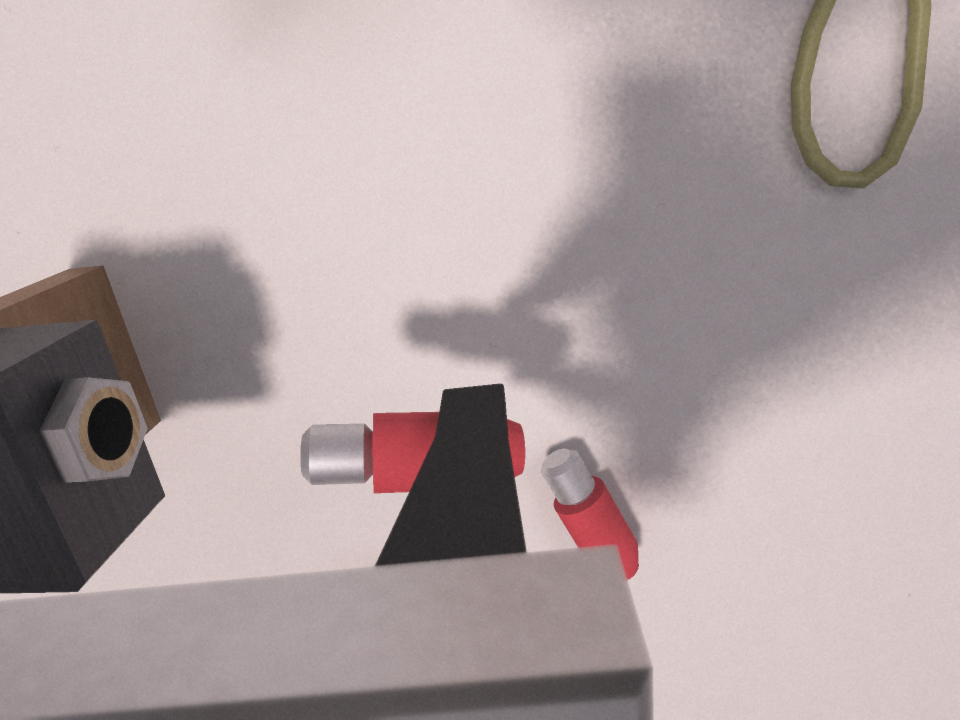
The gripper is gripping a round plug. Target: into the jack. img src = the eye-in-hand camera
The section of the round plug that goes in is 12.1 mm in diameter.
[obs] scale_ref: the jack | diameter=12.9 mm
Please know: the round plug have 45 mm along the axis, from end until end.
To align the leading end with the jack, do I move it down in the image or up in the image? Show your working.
Leading end at [303, 455], jack at [111, 428]
Gap along the axis ≈ 38.9 mm
Pushed straight in, it lands at [127, 464]
Its miss has a component of 36.5 px down in the image
Scale that way ≈ 4.86 px/mm
Offset = 36.5 / 4.86 = 7.5 mm
Answer: Up
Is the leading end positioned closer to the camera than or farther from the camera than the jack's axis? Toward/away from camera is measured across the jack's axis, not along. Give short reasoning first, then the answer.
Leading end at [303, 455], jack at [111, 428]
Gap along the axis ≈ 38.9 mm
Pushed straight in, it lands at [127, 464]
Its miss has a component of 16.8 px farther from the camera
Scale that way ≈ 3.42 px/mm
Offset = 16.8 / 3.42 = 4.9 mm
Answer: Farther
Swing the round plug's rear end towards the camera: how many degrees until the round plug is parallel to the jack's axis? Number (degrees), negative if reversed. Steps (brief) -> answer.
If it were straight, the round plug would be seen about 66° from end-on
It's seen about 83° from end-on
Its rear end leans 83 - 66 = 17° farther from the camera, so its leading end points closer to the camera
Answer: 17
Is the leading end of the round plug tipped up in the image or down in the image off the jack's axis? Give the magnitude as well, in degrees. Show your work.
Leading end at [303, 455]
30 mm back along its center line: [451, 450]
If it were straight, that would be at [449, 447]
The difference has a component of 5.0 px down in the image
At about 5.01 px/mm, that's 5.0 / 5.01 = 1.0 mm
Its rear end leans asin(1.0 / 30) = 2° that way, so its leading end points up in the image
Answer: 2° up
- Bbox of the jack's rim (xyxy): [87, 397, 132, 460]
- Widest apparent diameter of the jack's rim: 63 px
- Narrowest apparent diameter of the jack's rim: 45 px
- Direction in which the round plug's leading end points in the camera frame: [-0.99, 0.01, -0.14]
